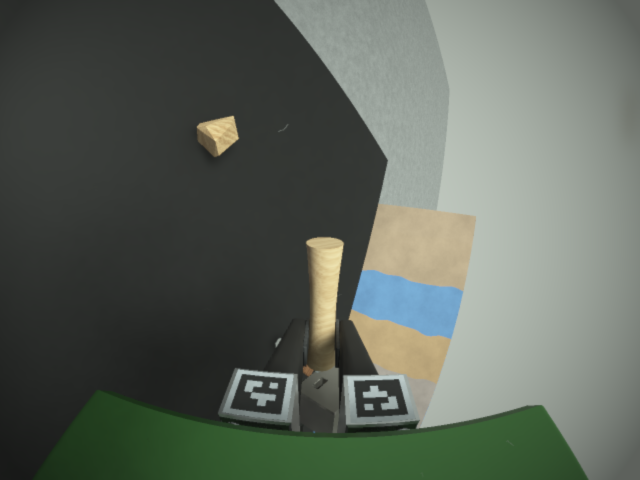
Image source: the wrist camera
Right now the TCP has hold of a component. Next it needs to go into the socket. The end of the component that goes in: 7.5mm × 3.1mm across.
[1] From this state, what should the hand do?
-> Roll the component 22° counterclockwise, as seen from its back end. Then slide it straight in.

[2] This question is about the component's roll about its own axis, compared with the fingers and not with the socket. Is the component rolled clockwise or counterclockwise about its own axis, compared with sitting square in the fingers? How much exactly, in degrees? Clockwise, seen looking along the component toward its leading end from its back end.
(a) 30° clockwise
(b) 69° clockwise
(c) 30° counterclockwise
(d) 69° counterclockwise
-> c

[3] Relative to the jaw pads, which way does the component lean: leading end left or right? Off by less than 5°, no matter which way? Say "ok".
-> ok

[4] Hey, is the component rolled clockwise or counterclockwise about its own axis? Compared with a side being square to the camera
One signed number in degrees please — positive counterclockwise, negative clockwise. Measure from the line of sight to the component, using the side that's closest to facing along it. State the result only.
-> 30
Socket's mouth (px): x=320, y=383
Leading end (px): x=320, y=369
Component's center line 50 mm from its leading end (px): x=324, y=272

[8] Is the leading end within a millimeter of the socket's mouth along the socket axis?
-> No
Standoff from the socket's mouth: 9 mm
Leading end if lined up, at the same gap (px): x=320, y=369
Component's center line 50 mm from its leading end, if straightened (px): x=325, y=272
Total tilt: 0°
